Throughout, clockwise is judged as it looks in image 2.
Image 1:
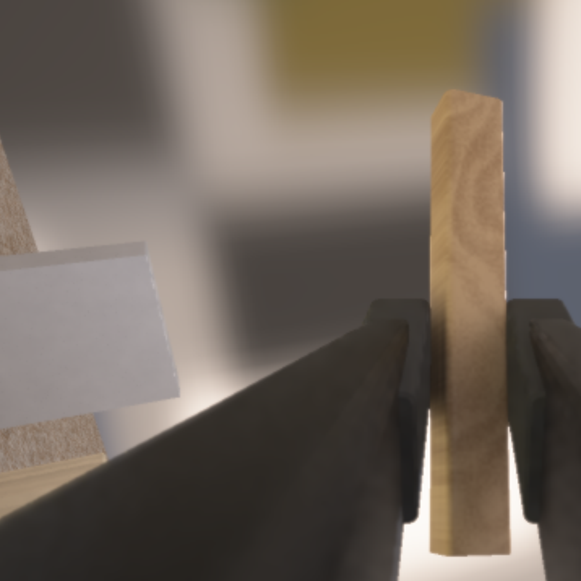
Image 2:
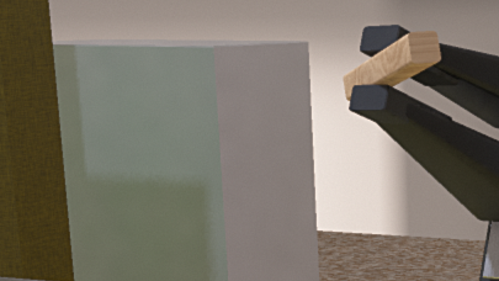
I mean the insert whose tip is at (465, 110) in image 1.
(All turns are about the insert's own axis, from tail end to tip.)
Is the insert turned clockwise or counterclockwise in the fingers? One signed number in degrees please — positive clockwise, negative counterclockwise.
-20
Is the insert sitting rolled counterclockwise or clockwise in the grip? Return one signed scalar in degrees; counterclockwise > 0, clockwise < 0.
+20
